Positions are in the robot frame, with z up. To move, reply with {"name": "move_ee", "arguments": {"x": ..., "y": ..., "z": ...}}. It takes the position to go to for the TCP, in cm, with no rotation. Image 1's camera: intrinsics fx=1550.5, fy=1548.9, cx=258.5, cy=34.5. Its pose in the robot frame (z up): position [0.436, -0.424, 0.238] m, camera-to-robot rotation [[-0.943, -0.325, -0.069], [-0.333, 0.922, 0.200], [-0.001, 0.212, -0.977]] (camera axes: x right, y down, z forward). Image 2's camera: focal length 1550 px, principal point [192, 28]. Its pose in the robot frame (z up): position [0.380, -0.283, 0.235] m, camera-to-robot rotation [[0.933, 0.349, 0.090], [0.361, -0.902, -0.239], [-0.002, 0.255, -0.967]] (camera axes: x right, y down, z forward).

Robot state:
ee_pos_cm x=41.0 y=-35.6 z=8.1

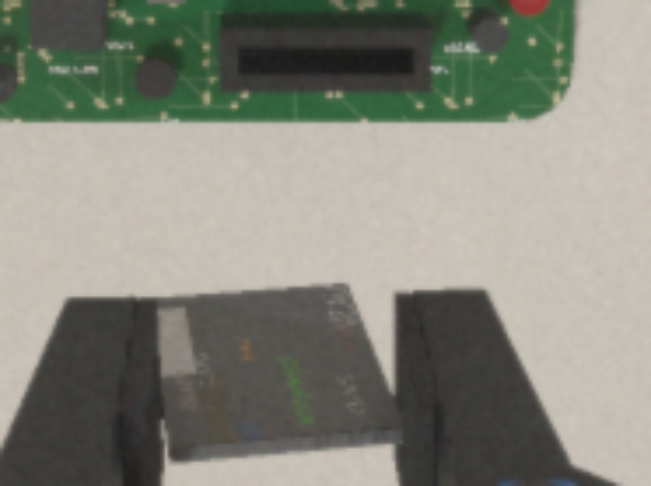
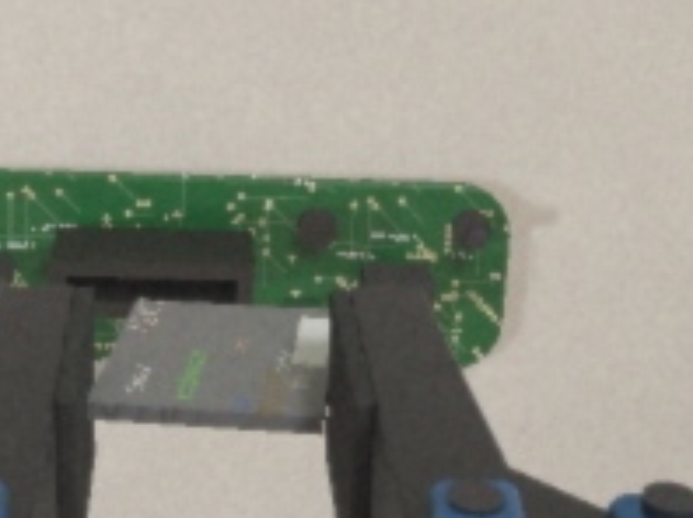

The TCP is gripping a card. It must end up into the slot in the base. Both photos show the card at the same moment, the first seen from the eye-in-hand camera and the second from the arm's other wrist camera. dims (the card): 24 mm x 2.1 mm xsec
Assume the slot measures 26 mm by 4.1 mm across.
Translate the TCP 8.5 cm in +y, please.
{"name": "move_ee", "arguments": {"x": 41.0, "y": -27.1, "z": 8.1}}
